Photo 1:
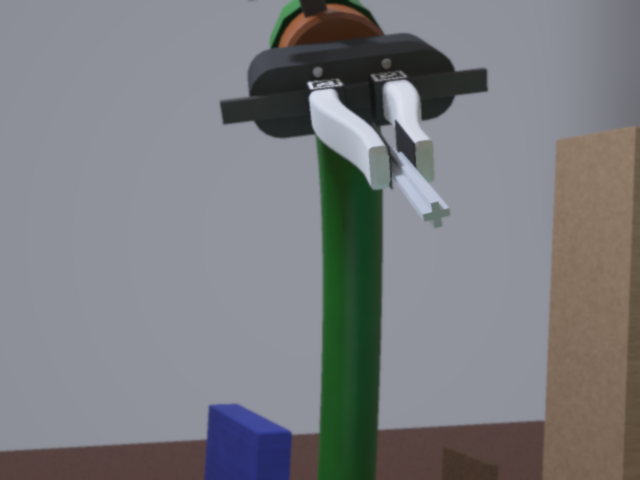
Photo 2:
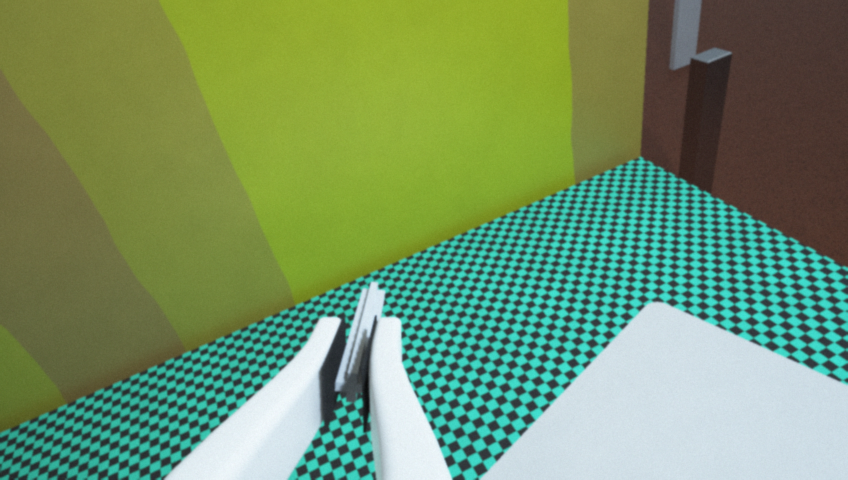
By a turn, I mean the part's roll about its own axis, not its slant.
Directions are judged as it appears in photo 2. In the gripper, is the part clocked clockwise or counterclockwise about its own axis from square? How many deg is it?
5.9 deg clockwise
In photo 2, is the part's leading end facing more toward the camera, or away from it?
away
